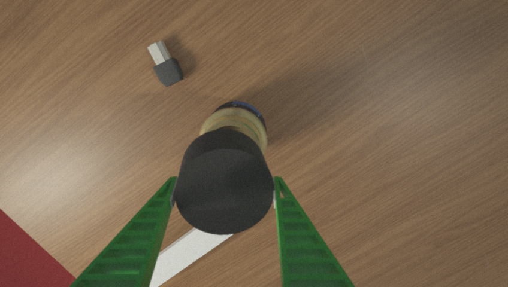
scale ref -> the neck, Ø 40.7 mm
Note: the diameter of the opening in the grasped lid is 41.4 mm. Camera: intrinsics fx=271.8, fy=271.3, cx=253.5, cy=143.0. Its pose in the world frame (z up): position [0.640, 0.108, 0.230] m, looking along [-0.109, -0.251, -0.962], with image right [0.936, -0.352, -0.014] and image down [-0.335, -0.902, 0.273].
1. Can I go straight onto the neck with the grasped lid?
No. Tilt the grasped lid's tail end 10 degrees to the left and 2 degrees toward the viewer, pivoting on its leading end. Move the grasped lid 1.6 mm toward the viewer. Then slide it straight on.

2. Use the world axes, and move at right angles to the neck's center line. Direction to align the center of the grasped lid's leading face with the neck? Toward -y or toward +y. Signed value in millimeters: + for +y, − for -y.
1.0

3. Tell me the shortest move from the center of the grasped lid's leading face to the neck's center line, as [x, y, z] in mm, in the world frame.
[1.3, 1.0, 0.0]

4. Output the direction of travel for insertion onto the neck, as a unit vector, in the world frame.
[0.00, 0.00, -1.00]

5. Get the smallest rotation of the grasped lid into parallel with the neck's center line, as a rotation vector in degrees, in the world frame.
[-8, -6, 0]

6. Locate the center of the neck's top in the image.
(230, 150)

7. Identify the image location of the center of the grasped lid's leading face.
(223, 167)

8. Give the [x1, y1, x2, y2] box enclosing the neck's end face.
[200, 121, 260, 178]

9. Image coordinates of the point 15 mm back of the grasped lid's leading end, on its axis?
(224, 180)

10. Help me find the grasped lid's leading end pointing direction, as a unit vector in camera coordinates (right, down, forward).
[-0.14, -0.36, 0.92]

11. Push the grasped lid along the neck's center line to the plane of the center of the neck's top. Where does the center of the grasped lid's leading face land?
(229, 152)

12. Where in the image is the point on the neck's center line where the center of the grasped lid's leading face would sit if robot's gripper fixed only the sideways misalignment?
(225, 165)

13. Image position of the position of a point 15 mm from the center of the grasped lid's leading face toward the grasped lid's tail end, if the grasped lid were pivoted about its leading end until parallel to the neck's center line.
(220, 178)
